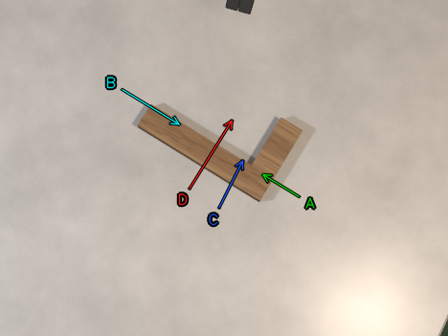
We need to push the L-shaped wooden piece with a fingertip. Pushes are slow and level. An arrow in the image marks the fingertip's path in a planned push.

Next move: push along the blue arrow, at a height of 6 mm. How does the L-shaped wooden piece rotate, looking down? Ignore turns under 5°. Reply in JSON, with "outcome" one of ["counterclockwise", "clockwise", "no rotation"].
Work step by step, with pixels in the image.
The push goes from (219, 207) to (242, 160).
In the image, it goes mostly up.
The center of mass is at (225, 151).
The push's line passes right of the center of mass.
Pushing up, right of the center of mass, turns it counterclockwise.
Answer: {"outcome": "counterclockwise"}
